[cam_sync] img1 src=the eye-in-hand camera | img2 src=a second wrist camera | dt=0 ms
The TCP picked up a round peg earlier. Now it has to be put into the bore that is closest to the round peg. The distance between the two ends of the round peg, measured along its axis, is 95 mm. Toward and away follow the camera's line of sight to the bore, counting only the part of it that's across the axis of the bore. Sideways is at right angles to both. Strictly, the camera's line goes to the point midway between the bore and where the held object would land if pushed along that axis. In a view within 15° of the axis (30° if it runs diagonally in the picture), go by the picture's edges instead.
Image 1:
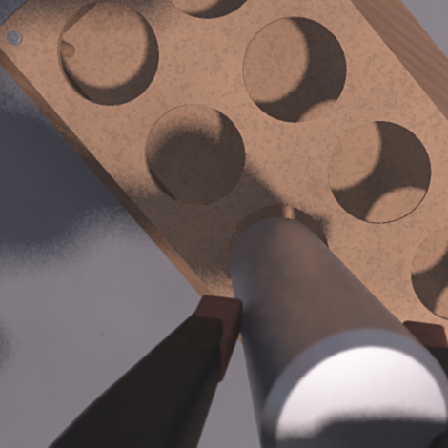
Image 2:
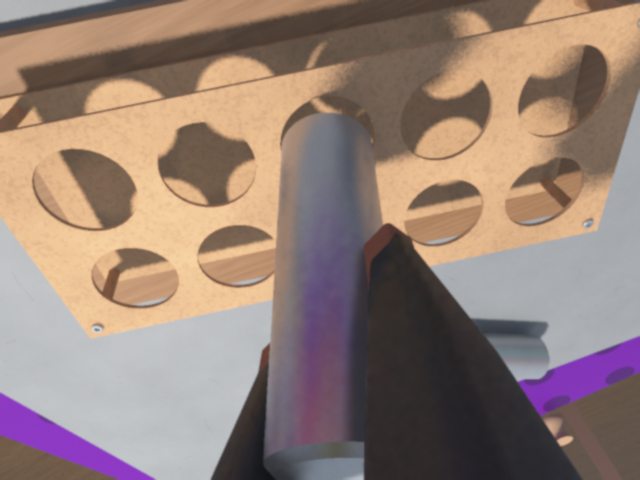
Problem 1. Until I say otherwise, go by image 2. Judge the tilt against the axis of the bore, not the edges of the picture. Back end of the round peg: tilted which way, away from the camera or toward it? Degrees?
Away from the camera, 10°
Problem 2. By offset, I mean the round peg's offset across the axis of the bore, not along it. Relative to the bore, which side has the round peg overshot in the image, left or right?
Left
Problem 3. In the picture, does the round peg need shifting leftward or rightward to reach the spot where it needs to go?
It needs shifting rightward.
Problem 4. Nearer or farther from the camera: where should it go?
farther
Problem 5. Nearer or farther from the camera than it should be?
nearer
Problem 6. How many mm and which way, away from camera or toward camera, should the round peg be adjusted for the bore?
1 mm away from the camera.
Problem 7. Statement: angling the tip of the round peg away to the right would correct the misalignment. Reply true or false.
false
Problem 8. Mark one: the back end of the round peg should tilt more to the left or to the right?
right
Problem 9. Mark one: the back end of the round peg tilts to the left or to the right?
left
